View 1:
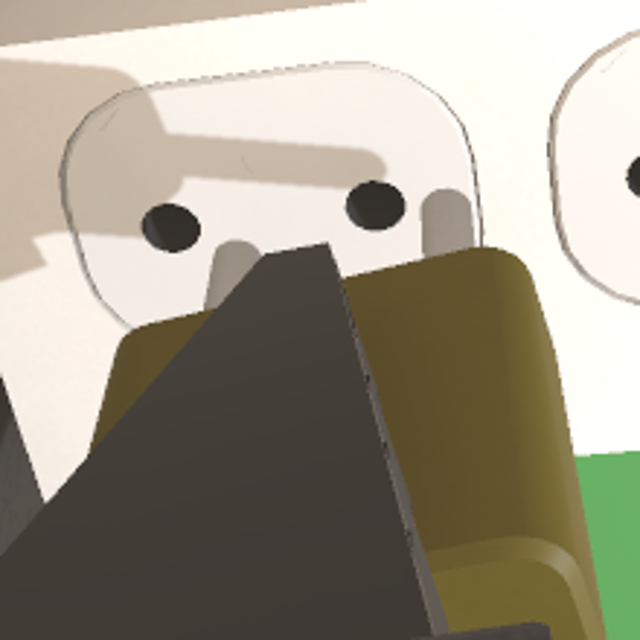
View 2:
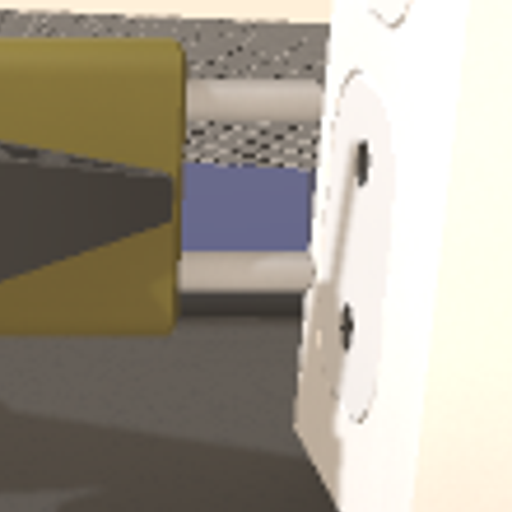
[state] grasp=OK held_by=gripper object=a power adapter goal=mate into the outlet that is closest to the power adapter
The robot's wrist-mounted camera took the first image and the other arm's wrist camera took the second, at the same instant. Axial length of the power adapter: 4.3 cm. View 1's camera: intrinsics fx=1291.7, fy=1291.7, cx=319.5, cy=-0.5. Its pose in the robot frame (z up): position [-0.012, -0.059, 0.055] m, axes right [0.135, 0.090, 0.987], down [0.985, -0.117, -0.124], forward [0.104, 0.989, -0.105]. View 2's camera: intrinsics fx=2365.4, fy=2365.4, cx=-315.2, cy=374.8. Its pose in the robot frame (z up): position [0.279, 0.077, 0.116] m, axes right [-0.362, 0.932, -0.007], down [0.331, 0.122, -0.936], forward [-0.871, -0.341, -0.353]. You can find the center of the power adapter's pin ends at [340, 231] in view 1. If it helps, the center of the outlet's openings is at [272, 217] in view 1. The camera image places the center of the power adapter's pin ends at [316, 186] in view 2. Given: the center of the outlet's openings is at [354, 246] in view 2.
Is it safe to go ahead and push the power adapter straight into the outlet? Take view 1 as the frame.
No. Twist the power adapter 9° clockwise, as seen from its back end. Shift the power adapter 6 mm left and 2 mm away from the camera. Then guide it straight in.

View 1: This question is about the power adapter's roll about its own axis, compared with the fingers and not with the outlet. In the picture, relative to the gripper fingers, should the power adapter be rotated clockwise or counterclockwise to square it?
It should be rotated clockwise.

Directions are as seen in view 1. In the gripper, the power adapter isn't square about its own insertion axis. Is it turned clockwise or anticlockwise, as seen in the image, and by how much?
anticlockwise, 4°

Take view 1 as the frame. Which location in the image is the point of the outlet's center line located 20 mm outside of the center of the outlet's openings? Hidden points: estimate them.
[253, 368]

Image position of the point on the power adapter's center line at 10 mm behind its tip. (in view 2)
[224, 186]

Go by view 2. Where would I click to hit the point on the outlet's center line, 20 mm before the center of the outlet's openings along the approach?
[172, 245]

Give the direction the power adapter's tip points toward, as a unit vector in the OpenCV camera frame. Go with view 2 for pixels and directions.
[1.00, 0.00, -0.03]

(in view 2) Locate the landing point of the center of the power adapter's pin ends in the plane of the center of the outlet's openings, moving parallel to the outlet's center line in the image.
[358, 186]

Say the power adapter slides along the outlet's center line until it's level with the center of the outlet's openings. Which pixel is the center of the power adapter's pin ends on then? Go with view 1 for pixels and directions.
[341, 201]

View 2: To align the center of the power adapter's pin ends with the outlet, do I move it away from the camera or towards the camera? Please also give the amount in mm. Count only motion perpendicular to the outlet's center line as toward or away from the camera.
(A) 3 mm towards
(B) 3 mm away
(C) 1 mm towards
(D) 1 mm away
D
